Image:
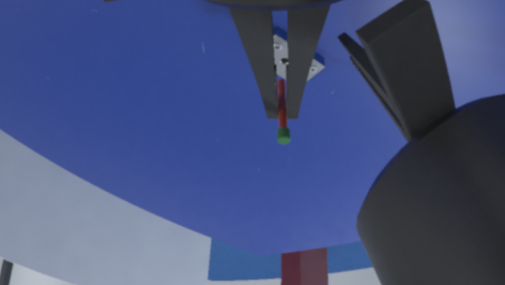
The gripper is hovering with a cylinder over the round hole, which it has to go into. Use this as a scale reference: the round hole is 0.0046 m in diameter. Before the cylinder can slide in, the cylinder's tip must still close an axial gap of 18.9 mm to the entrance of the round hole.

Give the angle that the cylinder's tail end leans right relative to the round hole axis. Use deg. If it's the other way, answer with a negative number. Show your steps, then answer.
Tip at [281, 81]
30 mm back along its center line: [283, 124]
If it were straight, that would be at [280, 124]
The difference has a component of 2.9 px right
At about 2.02 px/mm, that's 2.9 / 2.02 = 1.4 mm
Its tail end leans asin(1.4 / 30) = 3° that way, so its tip points left
Answer: +3
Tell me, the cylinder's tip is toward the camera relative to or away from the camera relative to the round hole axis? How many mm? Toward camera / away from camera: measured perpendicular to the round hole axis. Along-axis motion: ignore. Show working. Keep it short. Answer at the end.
Tip at [281, 81], round hole at [284, 61]
Gap along the axis ≈ 18.9 mm
Pushed straight in, it lands at [282, 58]
Its miss has a component of 2.2 px toward the camera
Scale that way ≈ 1.24 px/mm
Offset = 2.2 / 1.24 = 1.8 mm
Answer: 1.8 mm toward
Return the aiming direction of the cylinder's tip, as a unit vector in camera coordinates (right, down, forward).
[-0.05, -0.80, 0.60]
